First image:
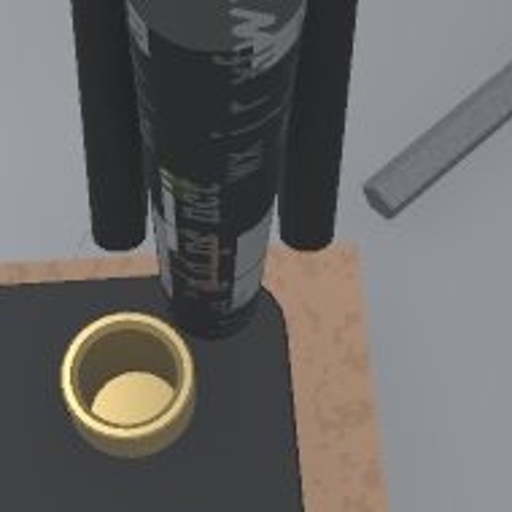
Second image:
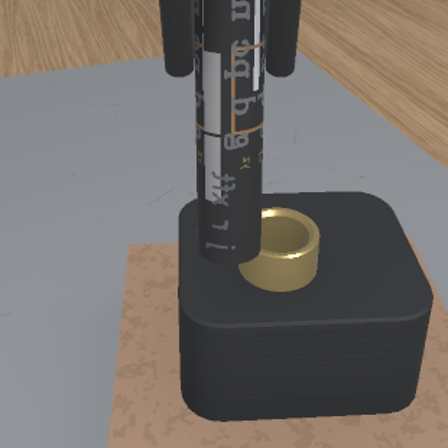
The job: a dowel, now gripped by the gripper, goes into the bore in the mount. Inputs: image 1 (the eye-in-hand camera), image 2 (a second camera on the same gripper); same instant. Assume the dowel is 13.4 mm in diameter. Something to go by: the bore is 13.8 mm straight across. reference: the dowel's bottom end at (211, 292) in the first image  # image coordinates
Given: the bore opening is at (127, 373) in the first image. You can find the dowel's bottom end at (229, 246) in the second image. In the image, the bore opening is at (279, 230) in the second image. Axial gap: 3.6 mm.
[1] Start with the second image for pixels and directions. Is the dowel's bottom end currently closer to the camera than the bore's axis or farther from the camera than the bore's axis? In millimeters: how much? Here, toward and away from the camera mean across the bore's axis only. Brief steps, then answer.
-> The second image: tip at (229, 246), bore at (279, 230)
The first image: tip at (211, 292), bore at (127, 373)
Let g be the gap along the axis, d the offset away from the second image's camera, and s the offset to the right in the second image
s ≈ -10.9 mm
In the second image it looks -4.2 mm out along the axis: 0.8 g + 0.61 d + 0.03 s = -4.2
In the first image it looks 8.3 mm out along the axis: 0.32 g - 0.91 d + 0.27 s = 8.3
Solving: g = 3.6 mm, d = -11.1 mm
Answer: Closer, 11.1 mm
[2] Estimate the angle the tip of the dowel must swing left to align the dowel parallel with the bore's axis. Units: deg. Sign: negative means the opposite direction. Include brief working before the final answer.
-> Tip at (229, 246)
50 mm back along its center line: (229, 15)
If it were straight, that would be at (232, 24)
The difference has a component of 4.6 px left
At about 5.42 px/mm, that's 4.6 / 5.42 = 0.8 mm
Its rear end leans asin(0.8 / 50) = 1° that way, so its tip points right
Answer: +1
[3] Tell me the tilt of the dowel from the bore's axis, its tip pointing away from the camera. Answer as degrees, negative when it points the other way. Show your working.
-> Tip at (229, 246)
50 mm back along its center line: (229, 15)
If it were straight, that would be at (232, 24)
The difference has a component of 10.6 px farther from the camera
At about 1.85 px/mm, that's 10.6 / 1.85 = 5.7 mm
Its rear end leans asin(5.7 / 50) = 7° that way, so its tip points closer to the camera
Answer: -7
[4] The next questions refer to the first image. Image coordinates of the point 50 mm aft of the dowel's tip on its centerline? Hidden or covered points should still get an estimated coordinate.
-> (213, 160)
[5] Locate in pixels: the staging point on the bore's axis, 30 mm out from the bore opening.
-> (109, 291)
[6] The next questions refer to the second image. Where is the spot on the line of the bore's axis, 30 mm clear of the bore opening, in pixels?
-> (285, 113)
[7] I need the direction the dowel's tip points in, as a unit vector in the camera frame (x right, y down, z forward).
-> [0.00, 0.95, 0.31]
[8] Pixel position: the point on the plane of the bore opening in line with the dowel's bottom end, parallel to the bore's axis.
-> (229, 260)
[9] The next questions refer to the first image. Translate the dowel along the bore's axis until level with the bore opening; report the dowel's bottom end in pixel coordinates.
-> (211, 302)
